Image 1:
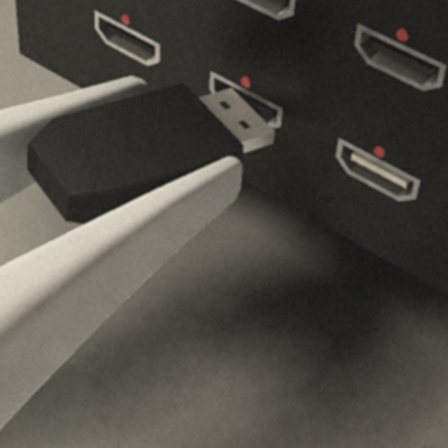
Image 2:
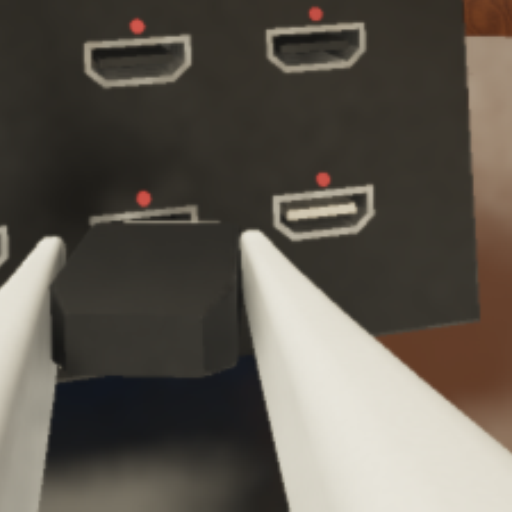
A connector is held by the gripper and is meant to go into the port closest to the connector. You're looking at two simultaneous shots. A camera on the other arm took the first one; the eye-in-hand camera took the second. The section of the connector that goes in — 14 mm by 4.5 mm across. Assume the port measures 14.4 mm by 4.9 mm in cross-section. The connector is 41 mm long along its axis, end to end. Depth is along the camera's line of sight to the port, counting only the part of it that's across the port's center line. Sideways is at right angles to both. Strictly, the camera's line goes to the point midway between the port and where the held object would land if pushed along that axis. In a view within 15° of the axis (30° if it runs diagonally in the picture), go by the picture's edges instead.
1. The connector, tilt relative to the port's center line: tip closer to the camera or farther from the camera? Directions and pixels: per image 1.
closer

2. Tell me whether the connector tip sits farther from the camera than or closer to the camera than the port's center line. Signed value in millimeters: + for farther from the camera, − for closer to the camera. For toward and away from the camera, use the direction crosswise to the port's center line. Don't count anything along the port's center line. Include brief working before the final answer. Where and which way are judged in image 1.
Image 1: tip at (252, 118), port at (244, 103)
Image 2: tip at (172, 237), port at (144, 234)
Let g be the gap along the axis, d the offset away from image 1's camera, and s the offset downward in image 1
s ≈ 3.0 mm
In image 1 it looks 0.8 mm out along the axis: 0.77 g + 0.63 d - 0.01 s = 0.8
In image 2 it looks 3.2 mm across the axis (right is positive): -0.87 d + 0.5 s = 3.2
Solving: g = 2.7 mm, d = -2.0 mm
Final answer: -2.0

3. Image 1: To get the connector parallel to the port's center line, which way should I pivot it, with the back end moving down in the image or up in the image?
down

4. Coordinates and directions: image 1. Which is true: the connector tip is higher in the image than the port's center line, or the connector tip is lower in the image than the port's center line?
lower

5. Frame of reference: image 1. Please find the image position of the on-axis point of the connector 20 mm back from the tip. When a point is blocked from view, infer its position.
(157, 147)

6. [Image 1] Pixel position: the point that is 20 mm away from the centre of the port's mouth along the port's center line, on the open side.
(177, 161)

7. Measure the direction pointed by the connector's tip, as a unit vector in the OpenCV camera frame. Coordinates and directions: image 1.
[0.80, -0.24, 0.54]

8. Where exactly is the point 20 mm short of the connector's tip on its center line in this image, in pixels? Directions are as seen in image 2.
(156, 280)

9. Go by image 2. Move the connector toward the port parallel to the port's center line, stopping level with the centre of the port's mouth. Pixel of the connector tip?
(168, 230)

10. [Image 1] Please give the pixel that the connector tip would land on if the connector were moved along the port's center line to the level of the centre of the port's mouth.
(260, 111)

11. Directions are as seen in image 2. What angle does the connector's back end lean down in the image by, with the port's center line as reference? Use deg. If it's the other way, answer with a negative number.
-6

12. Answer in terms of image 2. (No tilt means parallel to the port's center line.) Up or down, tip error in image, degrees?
Down 6°
